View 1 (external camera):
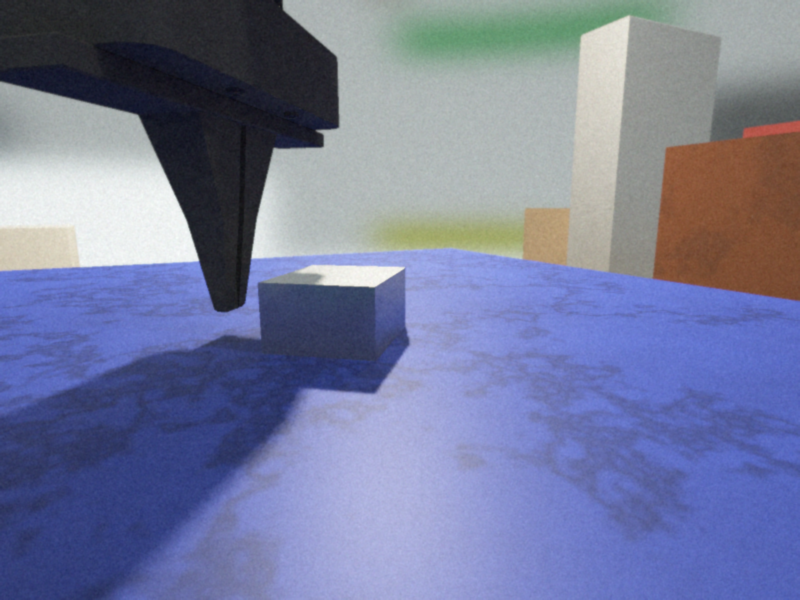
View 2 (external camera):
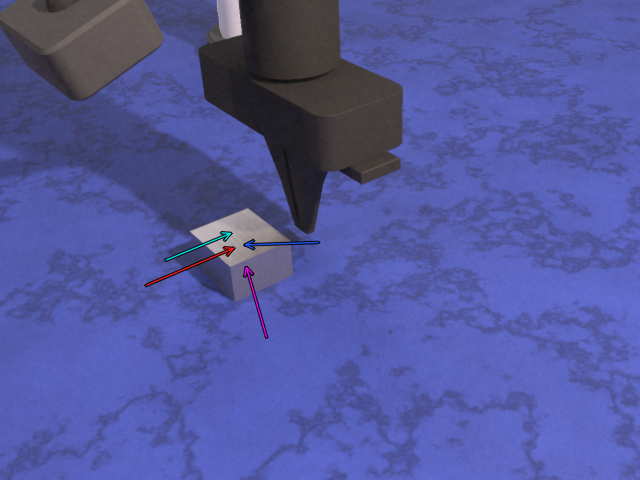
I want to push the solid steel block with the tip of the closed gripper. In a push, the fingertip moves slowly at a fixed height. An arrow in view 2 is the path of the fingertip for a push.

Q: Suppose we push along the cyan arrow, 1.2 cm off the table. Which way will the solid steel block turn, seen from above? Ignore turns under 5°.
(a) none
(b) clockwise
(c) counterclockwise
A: b
